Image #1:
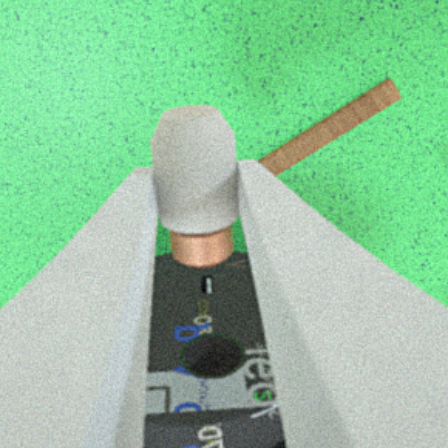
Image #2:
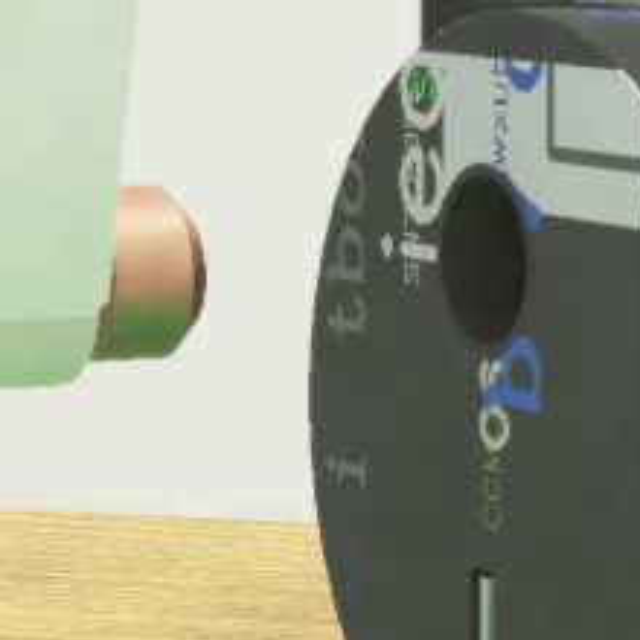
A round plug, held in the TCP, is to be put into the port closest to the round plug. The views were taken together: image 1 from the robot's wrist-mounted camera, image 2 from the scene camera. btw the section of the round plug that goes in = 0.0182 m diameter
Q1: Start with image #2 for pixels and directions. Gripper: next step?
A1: It's lined up and straight, so push it straight in.
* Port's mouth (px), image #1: (212, 355)
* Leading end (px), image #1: (202, 256)
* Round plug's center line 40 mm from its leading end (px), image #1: (191, 126)
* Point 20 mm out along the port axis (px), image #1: (207, 303)
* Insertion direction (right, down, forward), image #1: [0.11, 0.92, 0.38]
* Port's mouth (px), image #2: (483, 260)
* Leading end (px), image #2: (179, 270)
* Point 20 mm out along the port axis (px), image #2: (321, 266)
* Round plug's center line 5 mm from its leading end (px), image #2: (135, 272)
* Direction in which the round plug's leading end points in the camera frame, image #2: [0.81, -0.10, 0.58]
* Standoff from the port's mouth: 36.6 mm
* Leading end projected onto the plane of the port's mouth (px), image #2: (483, 259)
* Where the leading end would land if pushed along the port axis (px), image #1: (212, 355)
